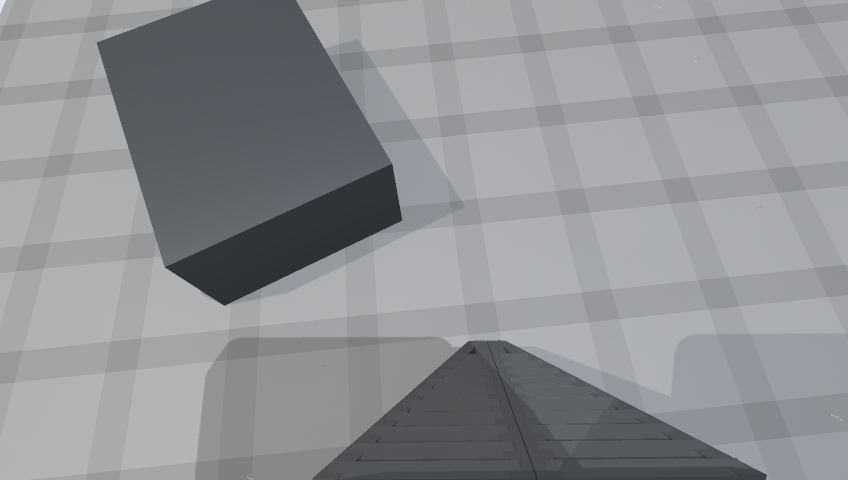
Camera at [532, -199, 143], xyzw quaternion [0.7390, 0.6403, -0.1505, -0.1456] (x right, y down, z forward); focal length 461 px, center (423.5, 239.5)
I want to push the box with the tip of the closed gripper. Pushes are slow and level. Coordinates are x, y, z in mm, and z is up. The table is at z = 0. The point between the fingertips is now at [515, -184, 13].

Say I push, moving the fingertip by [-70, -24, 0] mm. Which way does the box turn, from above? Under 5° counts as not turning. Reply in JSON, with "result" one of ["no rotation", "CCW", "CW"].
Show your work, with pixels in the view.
The push goes from [486, 368] to [377, 166].
In the view, it goes mostly up.
The center of mass is at [253, 134]. Projected to the push's height, it's at [259, 142].
The push's line passes right of the center of mass.
Pushing up, right of the center of mass, turns it counterclockwise.
Answer: {"result": "CCW"}
